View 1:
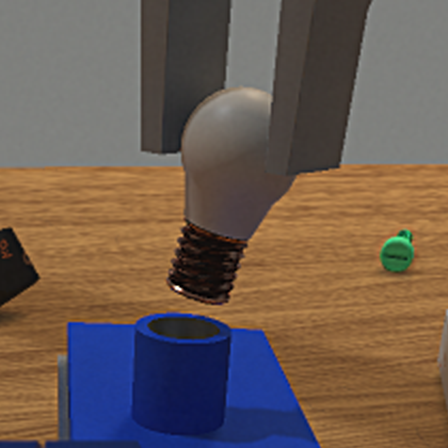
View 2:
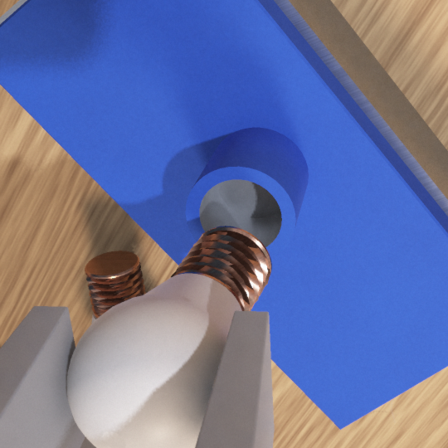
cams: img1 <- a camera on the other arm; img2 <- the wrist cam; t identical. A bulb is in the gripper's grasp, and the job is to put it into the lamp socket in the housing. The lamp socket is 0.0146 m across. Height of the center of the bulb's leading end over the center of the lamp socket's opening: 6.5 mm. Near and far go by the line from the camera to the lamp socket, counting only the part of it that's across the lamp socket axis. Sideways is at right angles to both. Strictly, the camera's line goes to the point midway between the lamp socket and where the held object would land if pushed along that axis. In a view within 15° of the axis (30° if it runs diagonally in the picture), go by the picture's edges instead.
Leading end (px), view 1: (196, 291)
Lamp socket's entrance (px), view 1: (183, 327)
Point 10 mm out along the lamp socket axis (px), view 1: (186, 279)
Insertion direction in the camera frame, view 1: [-0.09, 0.89, 0.46]
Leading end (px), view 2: (235, 257)
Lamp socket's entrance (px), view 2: (240, 217)
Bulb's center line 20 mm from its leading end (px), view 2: (184, 334)
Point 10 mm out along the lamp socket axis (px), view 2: (228, 244)
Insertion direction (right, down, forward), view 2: [0.01, -0.41, 0.91]
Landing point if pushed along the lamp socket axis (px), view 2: (242, 239)
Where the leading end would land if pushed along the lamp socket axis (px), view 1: (194, 322)
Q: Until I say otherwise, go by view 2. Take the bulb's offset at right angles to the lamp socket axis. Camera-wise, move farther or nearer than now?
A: Nearer
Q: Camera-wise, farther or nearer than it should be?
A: Farther
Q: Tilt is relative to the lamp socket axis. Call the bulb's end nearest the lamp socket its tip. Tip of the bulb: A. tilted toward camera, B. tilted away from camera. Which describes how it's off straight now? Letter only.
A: A
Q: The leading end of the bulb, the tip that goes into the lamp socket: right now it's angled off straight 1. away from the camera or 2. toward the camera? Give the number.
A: 2
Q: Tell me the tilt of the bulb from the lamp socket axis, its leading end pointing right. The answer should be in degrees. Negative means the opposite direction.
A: 8
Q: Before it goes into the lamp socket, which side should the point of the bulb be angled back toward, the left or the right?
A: It should be angled back toward the left.
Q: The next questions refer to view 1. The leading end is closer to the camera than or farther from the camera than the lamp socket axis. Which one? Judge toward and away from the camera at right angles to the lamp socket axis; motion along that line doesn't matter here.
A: Farther
